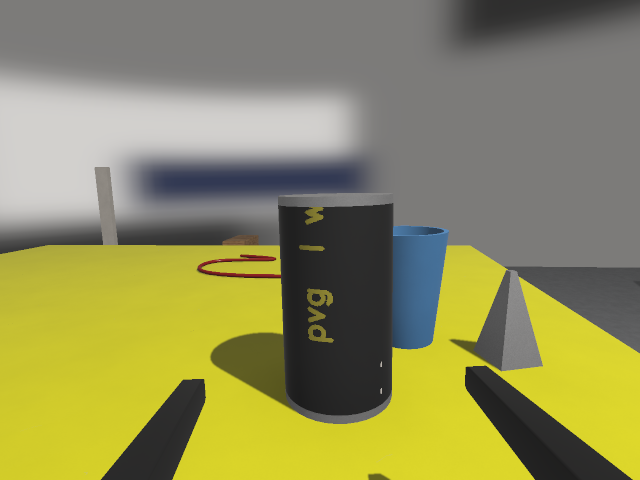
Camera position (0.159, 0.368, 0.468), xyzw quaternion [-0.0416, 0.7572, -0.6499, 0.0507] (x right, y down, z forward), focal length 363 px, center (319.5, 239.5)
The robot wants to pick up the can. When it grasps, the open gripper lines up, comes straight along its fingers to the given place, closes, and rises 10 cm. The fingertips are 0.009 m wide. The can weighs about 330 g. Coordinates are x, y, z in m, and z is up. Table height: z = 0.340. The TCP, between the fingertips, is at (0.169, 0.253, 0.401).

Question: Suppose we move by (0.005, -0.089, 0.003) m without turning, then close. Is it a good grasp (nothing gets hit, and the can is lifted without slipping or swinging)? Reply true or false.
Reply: true
